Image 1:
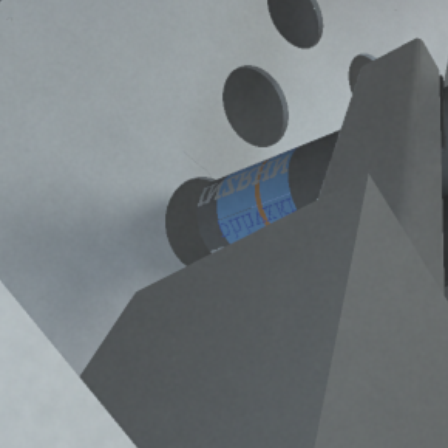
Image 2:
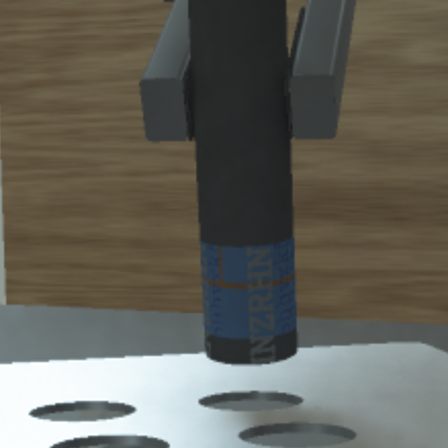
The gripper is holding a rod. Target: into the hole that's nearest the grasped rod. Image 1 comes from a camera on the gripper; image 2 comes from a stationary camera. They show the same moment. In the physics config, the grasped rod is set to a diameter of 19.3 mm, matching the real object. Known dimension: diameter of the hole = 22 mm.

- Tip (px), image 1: (230, 221)
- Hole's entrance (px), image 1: (207, 224)
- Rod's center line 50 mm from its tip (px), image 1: (423, 150)
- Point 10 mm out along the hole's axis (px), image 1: (236, 215)
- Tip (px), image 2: (251, 351)
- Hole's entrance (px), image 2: (250, 400)
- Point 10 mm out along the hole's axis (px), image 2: (249, 353)
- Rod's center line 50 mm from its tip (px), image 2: (241, 112)
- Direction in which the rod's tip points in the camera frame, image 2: [0.05, 0.96, 0.27]
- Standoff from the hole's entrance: 10 mm
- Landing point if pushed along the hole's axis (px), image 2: (252, 398)
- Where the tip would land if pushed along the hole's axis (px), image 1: (201, 230)

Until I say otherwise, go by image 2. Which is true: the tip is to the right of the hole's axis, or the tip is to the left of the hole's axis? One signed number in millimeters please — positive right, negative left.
0

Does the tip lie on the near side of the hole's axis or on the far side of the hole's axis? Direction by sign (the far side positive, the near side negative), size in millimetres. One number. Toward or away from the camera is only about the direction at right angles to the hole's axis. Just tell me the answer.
2

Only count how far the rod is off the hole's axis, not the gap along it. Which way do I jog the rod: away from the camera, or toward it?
toward

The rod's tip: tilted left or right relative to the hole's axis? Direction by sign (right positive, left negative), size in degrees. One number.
1

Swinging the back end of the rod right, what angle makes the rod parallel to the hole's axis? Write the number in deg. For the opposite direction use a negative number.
1

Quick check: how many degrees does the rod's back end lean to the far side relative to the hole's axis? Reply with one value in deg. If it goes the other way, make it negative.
-8

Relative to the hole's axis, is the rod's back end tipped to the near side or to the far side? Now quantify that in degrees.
Near side, 8°
